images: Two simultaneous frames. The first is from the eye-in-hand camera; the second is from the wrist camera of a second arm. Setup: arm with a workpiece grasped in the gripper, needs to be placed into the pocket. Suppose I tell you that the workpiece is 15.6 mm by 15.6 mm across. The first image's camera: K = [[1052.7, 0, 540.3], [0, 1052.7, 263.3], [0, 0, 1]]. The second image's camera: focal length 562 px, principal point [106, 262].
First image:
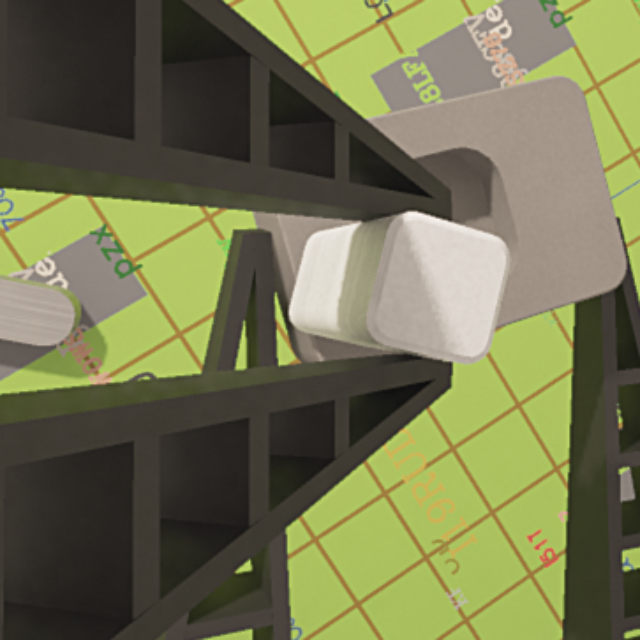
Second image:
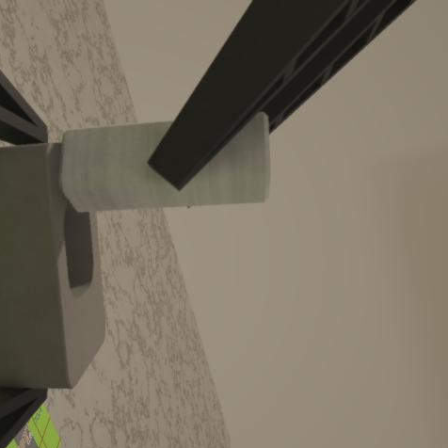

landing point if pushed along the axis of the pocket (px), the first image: [345, 289]
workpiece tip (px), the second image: [69, 172]
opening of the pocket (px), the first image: [445, 226]
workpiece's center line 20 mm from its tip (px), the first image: [383, 289]
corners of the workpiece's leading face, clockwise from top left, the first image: [313, 233], [398, 257], [377, 343], [290, 322]
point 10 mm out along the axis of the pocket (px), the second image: [119, 245]
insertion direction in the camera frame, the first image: [-0.42, 0.02, 0.91]
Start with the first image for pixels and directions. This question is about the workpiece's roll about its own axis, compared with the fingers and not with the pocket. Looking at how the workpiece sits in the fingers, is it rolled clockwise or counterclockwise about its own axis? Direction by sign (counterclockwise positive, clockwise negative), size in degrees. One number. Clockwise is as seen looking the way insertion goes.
-14.6
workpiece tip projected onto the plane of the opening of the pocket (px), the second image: [67, 172]
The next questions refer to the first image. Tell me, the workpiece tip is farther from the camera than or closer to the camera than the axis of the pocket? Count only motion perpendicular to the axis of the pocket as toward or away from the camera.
closer
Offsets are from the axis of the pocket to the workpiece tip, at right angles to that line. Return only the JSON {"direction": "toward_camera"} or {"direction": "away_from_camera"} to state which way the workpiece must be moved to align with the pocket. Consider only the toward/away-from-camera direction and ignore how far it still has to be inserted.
{"direction": "away_from_camera"}
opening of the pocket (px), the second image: [79, 246]
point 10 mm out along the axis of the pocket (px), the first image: [467, 222]
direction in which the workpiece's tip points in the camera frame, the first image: [-0.42, 0.02, 0.91]
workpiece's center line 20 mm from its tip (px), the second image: [156, 166]
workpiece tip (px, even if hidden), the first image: [346, 289]
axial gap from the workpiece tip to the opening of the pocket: 0.6 mm
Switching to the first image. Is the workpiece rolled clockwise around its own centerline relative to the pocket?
yes
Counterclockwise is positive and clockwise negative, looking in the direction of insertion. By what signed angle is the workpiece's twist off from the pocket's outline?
-30.5°
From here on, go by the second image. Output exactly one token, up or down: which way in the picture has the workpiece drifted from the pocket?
up
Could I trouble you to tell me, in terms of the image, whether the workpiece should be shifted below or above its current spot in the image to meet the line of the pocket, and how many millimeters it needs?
Below, 17.8 mm
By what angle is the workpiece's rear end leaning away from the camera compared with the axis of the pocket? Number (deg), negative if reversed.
0.0
